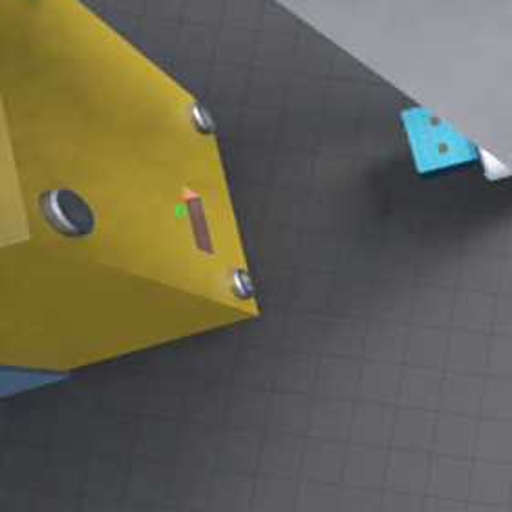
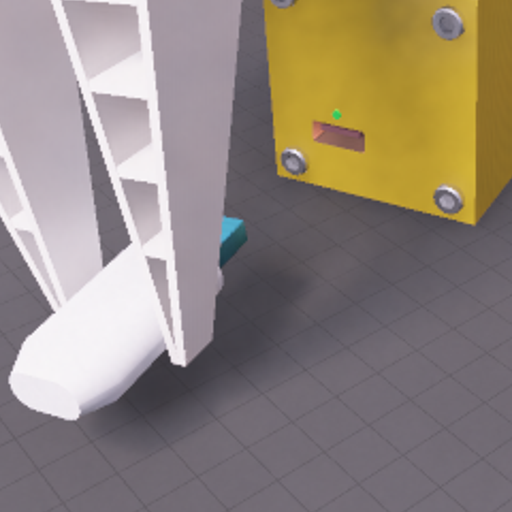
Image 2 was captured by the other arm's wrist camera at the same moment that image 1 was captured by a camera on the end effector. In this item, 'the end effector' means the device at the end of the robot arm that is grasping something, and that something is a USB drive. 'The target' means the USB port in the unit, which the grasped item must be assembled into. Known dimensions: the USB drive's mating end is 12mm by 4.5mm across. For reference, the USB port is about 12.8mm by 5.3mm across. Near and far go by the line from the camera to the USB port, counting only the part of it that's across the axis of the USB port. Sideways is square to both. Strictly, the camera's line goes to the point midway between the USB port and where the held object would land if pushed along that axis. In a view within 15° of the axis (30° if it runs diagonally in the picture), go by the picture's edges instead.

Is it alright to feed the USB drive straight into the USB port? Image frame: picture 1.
No. Swing the USB drive's back end 3° toward the camera, pivoting on its tip. Twist it 5° clockwise, as seen from its back end. Shift the USB drive 0.003 m down in the image and 0.004 m away from the camera. Then push it straight in.

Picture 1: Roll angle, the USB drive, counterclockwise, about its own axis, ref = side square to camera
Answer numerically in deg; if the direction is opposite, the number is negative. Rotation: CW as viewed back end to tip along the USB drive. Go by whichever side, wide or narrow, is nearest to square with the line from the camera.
-24
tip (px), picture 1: (411, 147)
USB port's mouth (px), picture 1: (198, 221)
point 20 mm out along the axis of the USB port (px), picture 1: (300, 193)
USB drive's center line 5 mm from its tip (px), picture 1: (437, 140)
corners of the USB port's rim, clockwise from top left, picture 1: (182, 185), (200, 196), (215, 256), (197, 248)
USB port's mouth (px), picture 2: (338, 136)
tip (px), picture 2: (218, 224)
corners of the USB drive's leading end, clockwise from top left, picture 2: (189, 209), (244, 219), (249, 240), (194, 229)
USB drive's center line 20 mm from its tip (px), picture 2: (150, 292)
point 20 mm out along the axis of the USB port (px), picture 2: (288, 181)
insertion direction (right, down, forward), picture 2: [0.41, -0.41, 0.81]
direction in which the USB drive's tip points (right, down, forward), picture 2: [0.41, -0.46, 0.79]
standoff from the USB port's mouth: 0.044 m
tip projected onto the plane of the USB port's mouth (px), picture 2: (339, 118)
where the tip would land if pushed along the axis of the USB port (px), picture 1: (181, 211)

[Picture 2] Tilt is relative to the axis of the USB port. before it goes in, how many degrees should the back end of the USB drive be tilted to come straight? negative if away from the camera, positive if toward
+2°

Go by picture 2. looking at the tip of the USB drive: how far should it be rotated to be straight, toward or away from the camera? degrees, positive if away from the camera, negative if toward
+2°
